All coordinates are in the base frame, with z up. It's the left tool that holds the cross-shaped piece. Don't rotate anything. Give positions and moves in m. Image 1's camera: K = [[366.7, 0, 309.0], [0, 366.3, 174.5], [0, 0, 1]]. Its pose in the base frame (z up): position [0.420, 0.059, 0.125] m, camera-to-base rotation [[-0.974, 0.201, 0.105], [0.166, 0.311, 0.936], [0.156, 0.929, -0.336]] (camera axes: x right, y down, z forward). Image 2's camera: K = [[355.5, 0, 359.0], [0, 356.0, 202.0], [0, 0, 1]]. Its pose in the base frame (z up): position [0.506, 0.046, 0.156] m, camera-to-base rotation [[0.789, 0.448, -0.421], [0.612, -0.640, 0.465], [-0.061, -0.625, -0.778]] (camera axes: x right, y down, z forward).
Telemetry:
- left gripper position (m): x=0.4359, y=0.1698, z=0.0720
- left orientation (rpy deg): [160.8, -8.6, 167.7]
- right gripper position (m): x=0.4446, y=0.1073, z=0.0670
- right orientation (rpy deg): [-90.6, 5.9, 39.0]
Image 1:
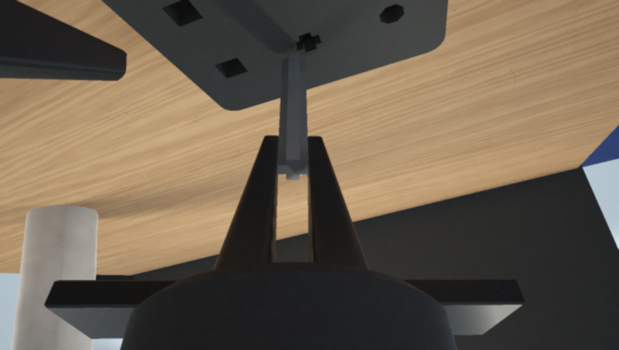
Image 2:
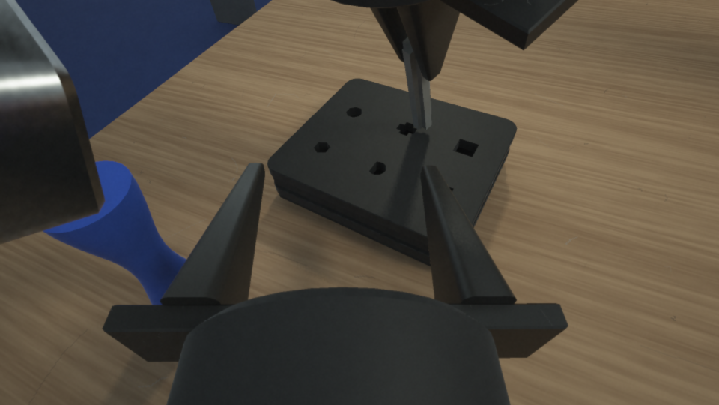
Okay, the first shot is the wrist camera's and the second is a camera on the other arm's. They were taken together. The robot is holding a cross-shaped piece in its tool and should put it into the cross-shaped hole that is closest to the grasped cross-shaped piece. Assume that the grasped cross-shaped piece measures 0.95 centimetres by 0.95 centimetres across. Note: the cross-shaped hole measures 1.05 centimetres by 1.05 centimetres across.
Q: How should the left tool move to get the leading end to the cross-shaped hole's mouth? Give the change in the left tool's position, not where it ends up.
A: x=-0.0073, y=-0.0041, z=-0.0049
